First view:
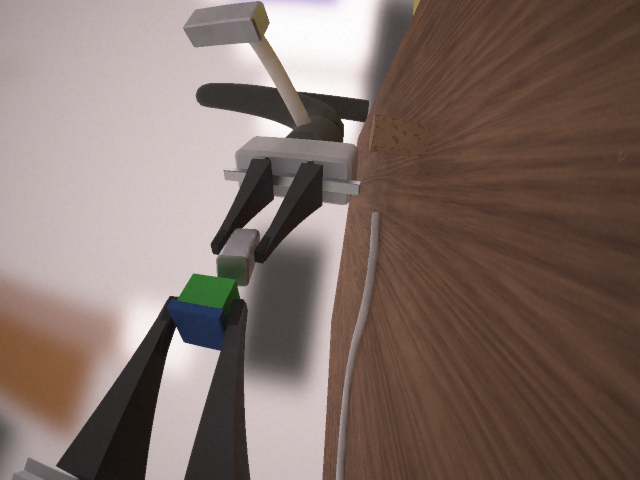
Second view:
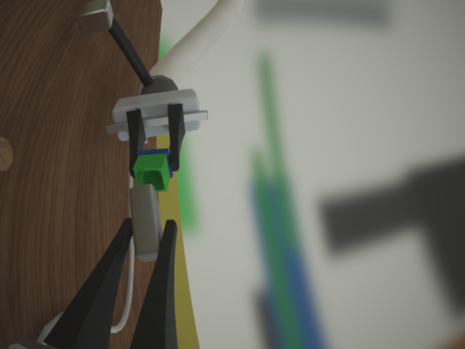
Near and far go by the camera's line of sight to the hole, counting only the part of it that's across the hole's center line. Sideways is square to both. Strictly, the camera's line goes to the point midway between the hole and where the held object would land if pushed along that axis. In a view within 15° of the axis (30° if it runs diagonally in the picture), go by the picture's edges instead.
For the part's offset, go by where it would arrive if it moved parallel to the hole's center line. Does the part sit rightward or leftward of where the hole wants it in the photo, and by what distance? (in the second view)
Leftward, 2.6 mm
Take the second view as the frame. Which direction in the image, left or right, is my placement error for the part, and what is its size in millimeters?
Left, 2.6 mm
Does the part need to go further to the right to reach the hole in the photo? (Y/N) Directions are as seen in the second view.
Y
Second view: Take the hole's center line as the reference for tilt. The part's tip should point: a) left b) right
b
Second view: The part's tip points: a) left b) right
a
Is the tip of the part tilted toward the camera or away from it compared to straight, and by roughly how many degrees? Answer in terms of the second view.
Toward the camera, 12°
